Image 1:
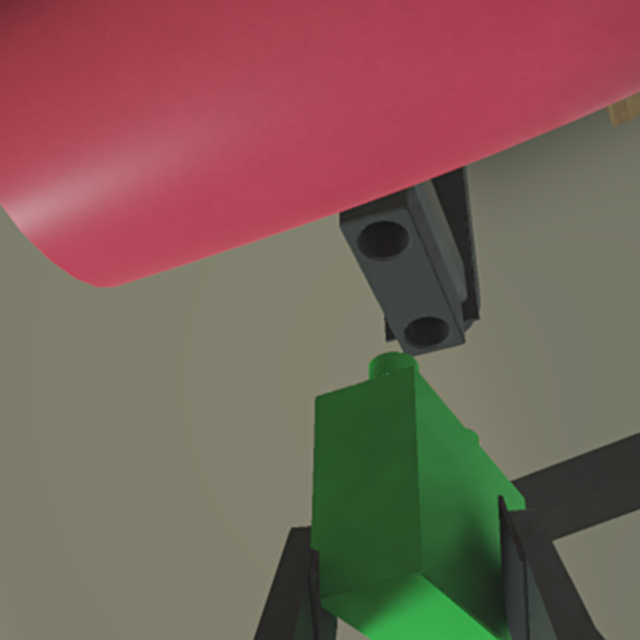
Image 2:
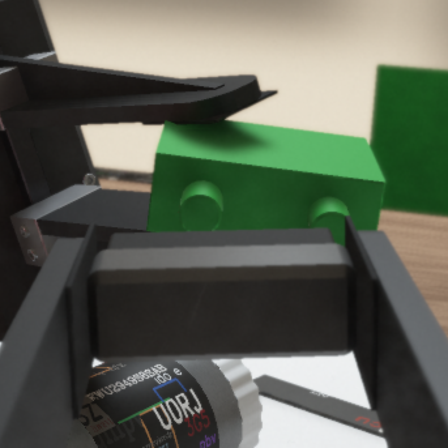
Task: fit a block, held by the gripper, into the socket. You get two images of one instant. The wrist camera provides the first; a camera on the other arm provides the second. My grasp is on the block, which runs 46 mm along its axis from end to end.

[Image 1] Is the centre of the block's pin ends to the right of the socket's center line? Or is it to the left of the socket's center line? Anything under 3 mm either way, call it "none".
none

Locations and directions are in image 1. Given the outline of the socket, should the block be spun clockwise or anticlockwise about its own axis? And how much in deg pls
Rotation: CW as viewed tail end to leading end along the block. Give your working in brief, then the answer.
Across its leading end, its midline runs from (405, 409) to (447, 396)
Matched to the socket, that would run from (404, 407) to (448, 398)
So it's rolled about 9° anticlockwise
Answer: Clockwise, 9°

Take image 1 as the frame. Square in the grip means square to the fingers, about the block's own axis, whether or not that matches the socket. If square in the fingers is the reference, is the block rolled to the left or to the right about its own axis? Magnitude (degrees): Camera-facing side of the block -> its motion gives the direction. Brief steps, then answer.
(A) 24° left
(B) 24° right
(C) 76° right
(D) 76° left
Across its leading end, its midline runs from (405, 409) to (447, 396)
Square in the fingers, that would run from (403, 404) to (449, 401)
So it's rolled about 24° to the left
Answer: A

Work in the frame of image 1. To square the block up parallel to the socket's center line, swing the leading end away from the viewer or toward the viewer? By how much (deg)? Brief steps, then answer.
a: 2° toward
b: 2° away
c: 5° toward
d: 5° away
Leading end at (426, 403)
30 mm back along its center line: (433, 550)
If it were straight, that would be at (439, 546)
The difference has a component of 3.5 px away from the viewer
At about 2.84 px/mm, that's 3.5 / 2.84 = 1.2 mm
Its tail end leans asin(1.2 / 30) = 2° that way, so its leading end points toward the viewer
Answer: b

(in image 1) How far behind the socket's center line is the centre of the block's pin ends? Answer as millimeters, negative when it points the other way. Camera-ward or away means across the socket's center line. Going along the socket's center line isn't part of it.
9.2
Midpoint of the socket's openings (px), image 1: (407, 289)
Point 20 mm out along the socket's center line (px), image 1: (413, 372)
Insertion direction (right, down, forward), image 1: [-0.08, -0.79, 0.61]
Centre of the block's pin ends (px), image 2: (266, 224)
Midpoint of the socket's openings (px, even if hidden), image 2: (221, 263)
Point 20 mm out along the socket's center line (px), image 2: (220, 228)
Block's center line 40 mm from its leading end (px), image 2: (262, 165)
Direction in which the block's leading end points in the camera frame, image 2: [-0.01, 0.24, -0.97]
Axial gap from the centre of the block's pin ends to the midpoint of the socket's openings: 20.4 mm
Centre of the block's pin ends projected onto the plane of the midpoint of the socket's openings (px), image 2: (272, 260)
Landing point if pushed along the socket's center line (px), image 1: (419, 320)
